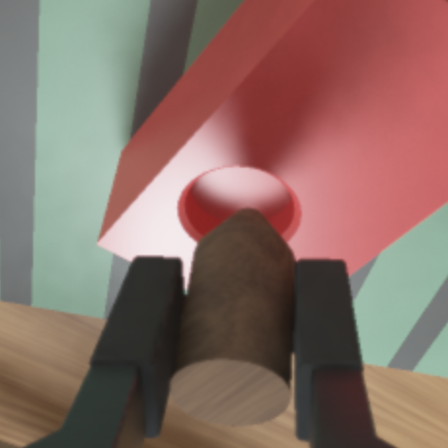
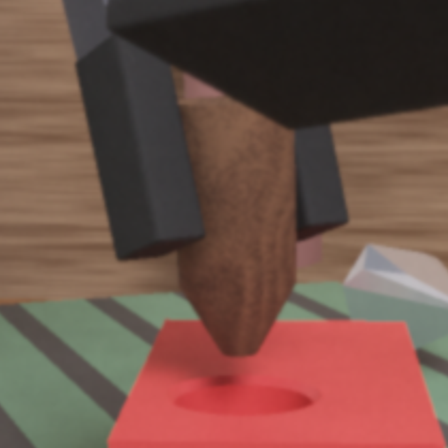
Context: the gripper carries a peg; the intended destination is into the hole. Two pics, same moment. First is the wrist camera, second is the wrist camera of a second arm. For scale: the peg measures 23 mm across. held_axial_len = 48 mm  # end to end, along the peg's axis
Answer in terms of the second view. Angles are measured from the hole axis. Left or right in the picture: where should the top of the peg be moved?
Right

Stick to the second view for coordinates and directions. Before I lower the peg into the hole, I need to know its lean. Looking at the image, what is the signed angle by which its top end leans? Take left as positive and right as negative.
2°

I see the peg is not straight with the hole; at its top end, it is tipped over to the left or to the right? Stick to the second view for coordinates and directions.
It is tipped to the left.

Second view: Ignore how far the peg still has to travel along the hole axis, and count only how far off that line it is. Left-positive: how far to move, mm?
-0.7 mm

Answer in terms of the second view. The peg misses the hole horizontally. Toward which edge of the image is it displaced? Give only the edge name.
left

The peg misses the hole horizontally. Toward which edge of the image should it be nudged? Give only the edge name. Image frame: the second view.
right

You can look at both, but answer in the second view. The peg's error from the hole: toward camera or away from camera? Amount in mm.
Away from camera, 5.7 mm.

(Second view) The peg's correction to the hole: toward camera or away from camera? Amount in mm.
Toward camera, 5.7 mm.

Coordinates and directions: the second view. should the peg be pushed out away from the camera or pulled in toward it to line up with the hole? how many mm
pulled in toward the camera, 5.7 mm
